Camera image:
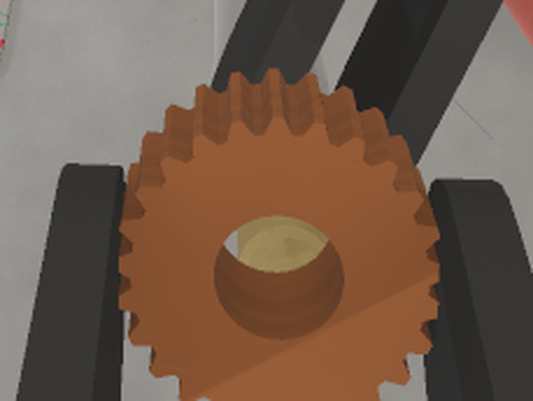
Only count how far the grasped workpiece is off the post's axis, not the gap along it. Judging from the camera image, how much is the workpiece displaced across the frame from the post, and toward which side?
1 mm toward the left
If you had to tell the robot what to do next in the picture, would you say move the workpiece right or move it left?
I'd say move it right.
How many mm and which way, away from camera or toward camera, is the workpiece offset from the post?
9 mm toward the camera.
